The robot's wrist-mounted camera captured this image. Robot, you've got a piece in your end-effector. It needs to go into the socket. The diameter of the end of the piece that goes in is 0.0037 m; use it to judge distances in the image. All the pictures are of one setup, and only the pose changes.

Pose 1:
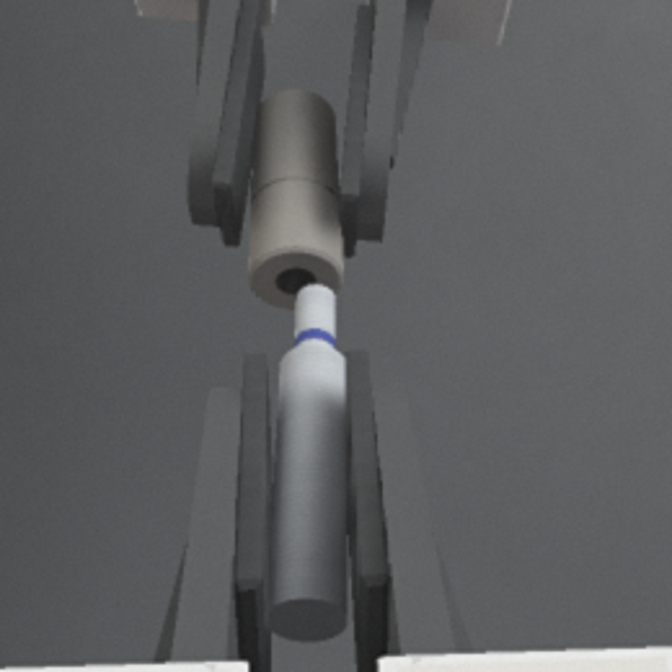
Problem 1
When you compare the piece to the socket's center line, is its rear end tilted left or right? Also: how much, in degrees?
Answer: left, 2°

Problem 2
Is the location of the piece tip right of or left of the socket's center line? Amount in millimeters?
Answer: right, 2 mm

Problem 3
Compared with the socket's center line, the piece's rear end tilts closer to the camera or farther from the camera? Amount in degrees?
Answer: closer, 3°

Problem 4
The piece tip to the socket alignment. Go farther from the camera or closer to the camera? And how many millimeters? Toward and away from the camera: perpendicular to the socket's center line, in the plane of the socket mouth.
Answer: farther, 1 mm

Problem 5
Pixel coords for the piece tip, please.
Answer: (316, 297)

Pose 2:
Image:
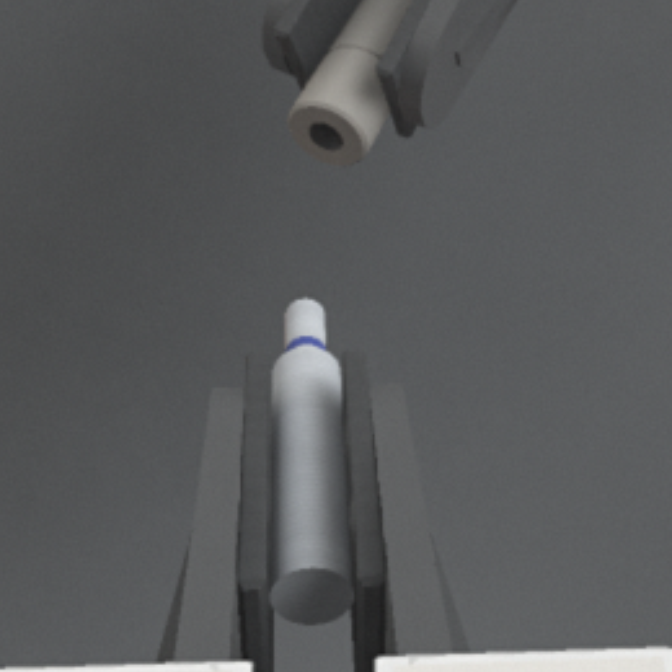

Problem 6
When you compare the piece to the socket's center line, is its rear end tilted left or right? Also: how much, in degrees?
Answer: right, 18°

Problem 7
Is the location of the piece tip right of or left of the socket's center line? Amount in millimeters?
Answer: right, 7 mm

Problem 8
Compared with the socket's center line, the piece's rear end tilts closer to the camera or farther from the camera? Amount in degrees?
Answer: closer, 25°

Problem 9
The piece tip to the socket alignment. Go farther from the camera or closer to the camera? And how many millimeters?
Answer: closer, 2 mm

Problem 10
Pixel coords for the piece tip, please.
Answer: (305, 313)

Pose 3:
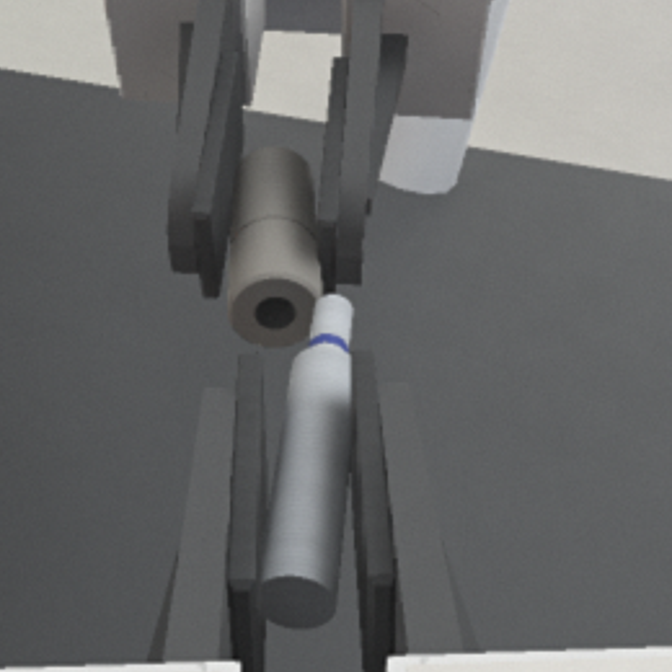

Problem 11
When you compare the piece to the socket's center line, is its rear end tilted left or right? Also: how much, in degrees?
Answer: left, 8°

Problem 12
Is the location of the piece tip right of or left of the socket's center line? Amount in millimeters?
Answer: right, 6 mm

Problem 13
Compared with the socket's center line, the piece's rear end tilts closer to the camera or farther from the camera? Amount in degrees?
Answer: farther, 2°

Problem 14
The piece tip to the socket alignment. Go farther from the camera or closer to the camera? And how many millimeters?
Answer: farther, 1 mm

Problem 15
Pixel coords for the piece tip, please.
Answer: (333, 308)

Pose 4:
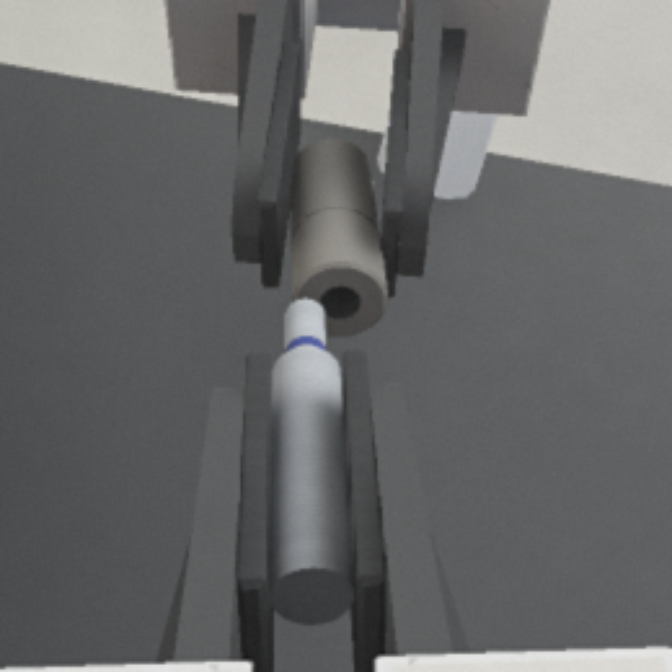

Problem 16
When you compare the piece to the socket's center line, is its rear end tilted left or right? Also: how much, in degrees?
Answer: 0°

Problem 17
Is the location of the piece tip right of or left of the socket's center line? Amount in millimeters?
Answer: left, 3 mm

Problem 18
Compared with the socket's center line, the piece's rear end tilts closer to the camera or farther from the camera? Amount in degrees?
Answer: 0°

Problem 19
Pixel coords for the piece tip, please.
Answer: (305, 313)

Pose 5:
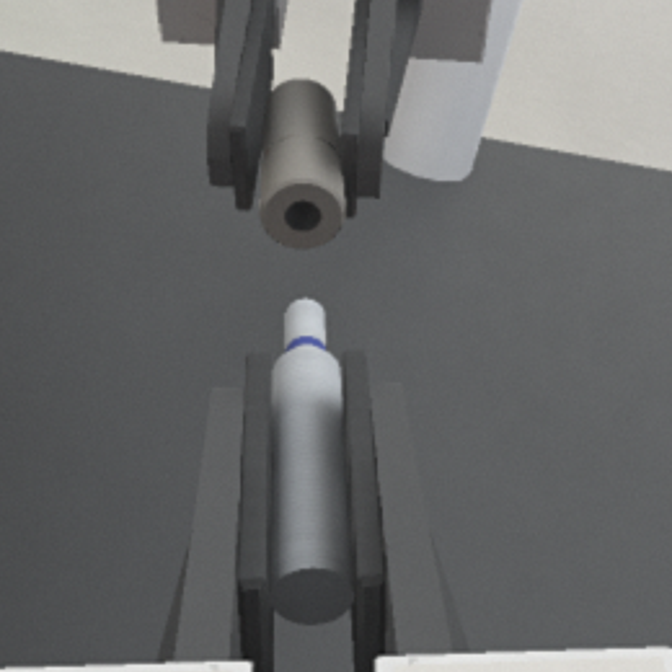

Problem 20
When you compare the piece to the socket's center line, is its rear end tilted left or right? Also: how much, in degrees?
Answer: 0°

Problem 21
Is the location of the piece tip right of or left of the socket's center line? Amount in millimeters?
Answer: 0 mm

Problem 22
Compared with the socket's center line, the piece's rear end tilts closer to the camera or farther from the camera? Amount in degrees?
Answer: 0°

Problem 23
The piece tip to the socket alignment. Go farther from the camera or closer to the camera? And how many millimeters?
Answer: 0 mm

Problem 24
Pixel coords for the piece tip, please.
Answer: (305, 313)

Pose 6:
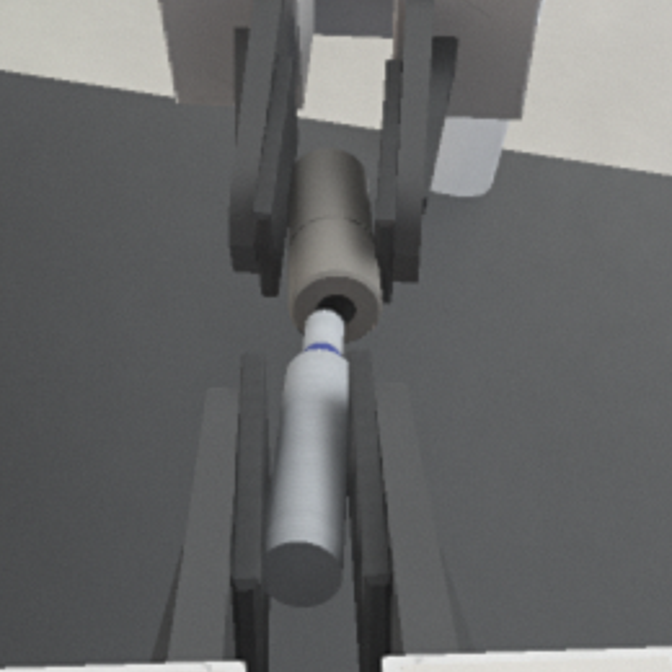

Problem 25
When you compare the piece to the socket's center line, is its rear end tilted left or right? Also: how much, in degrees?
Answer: left, 5°

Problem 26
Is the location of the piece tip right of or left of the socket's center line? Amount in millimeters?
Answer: left, 1 mm

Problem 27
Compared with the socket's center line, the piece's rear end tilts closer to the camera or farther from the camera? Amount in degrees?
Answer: closer, 7°

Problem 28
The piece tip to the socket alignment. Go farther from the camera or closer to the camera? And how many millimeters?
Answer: farther, 1 mm

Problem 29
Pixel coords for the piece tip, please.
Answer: (324, 326)

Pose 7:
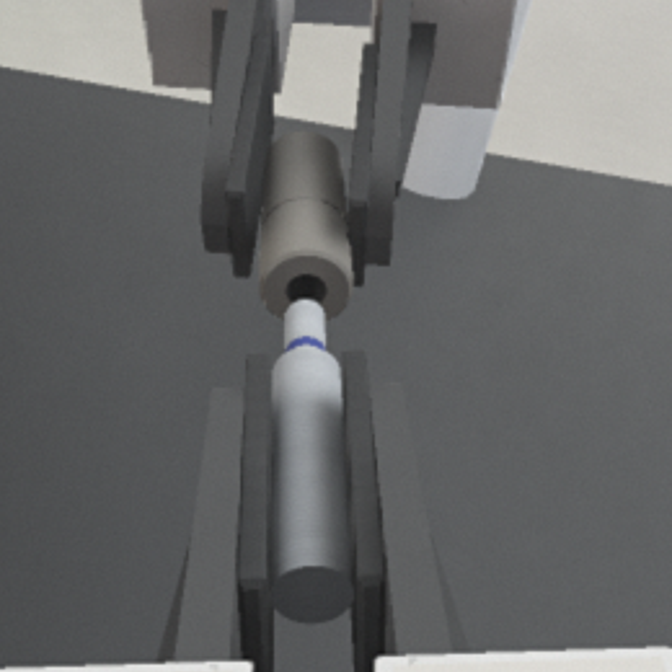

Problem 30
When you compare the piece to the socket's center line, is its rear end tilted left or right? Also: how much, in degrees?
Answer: 0°

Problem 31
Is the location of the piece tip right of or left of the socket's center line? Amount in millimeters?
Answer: 0 mm

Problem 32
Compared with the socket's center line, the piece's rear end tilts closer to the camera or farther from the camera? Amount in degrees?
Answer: 0°

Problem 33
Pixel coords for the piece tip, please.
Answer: (305, 314)

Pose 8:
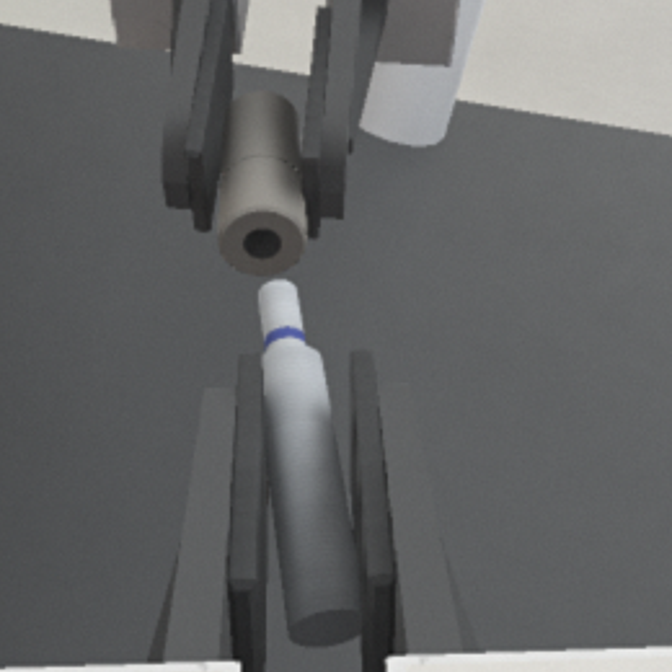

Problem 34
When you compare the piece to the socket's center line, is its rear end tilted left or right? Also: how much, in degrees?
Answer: right, 6°

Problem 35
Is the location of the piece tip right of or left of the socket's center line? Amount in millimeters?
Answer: right, 1 mm

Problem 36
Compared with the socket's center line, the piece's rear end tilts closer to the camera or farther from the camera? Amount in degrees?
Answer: farther, 11°

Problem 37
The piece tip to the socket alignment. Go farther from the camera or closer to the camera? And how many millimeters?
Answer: farther, 3 mm

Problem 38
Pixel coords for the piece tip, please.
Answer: (277, 292)
